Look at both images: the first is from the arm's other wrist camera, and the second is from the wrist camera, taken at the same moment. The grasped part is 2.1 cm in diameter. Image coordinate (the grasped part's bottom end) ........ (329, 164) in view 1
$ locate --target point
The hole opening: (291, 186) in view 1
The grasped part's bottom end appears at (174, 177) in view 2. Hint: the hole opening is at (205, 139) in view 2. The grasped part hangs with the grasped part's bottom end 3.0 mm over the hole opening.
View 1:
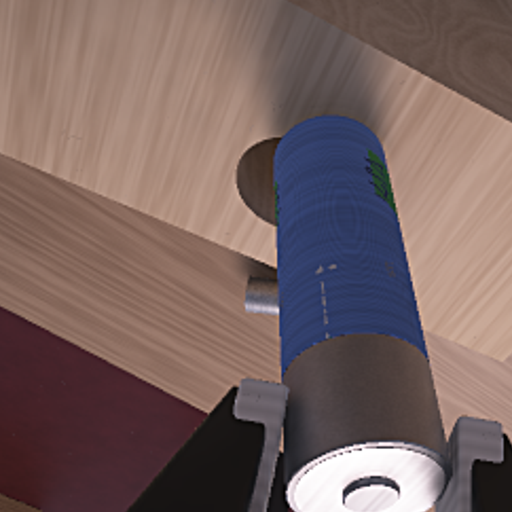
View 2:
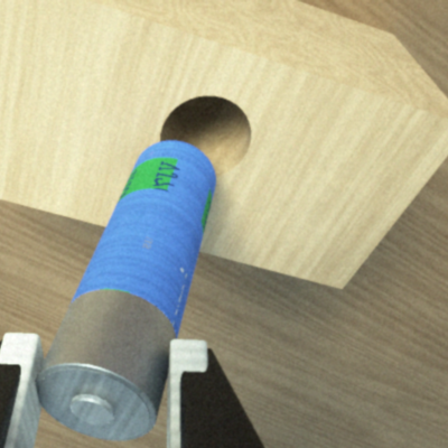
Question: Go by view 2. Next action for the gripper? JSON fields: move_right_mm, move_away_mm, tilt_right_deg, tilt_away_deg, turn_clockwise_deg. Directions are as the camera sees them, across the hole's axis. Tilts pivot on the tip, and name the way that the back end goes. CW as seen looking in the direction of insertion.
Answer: {"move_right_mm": 8.0, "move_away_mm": -8.2, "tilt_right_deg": 11, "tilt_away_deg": 0, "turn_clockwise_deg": 0}
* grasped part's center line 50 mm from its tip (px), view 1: (355, 367)
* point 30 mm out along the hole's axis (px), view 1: (263, 288)
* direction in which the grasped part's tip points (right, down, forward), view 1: [-0.14, -0.75, 0.65]
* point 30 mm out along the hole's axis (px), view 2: (211, 211)
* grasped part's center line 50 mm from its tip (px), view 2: (124, 319)
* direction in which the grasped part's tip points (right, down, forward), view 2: [0.25, -0.68, 0.69]
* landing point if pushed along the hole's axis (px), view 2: (174, 171)
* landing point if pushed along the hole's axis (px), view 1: (331, 155)

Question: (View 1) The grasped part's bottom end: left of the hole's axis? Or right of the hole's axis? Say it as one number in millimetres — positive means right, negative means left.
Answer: 6

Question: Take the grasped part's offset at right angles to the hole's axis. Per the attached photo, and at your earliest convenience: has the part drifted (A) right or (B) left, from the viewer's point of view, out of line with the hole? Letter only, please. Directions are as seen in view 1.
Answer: A
